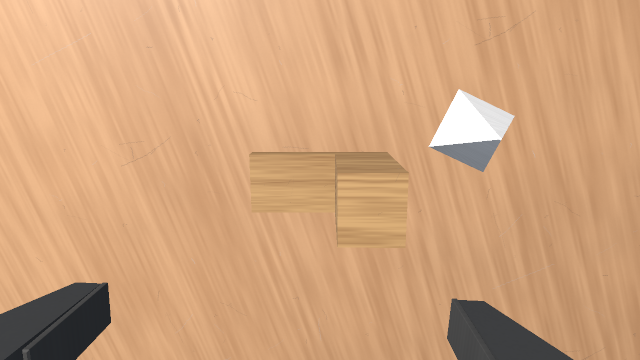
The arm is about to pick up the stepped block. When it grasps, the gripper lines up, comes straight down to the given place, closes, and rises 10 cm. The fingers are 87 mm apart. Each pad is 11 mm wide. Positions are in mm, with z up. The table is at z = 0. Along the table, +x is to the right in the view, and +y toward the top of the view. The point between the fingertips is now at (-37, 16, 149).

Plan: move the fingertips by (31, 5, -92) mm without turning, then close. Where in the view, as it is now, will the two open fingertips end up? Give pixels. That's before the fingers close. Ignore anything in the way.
(275, 194) and (456, 202)

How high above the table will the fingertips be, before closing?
57 mm

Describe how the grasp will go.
It's held firmly, and lifts cleanly.

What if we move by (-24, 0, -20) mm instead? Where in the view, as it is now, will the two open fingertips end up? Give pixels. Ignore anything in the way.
(66, 268) and (349, 281)

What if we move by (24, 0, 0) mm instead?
(203, 303) and (543, 319)
